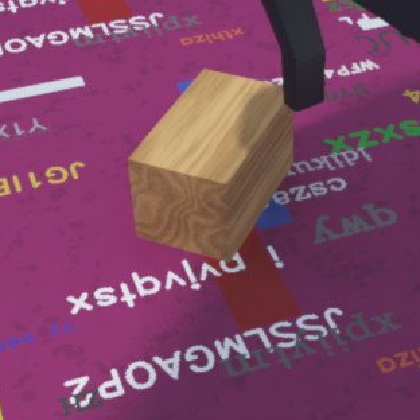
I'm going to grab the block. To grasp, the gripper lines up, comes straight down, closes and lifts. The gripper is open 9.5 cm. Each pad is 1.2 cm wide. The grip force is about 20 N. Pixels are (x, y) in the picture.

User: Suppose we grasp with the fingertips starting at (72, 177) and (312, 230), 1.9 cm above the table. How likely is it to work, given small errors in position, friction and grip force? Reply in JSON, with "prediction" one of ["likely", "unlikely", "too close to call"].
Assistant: {"prediction": "likely"}
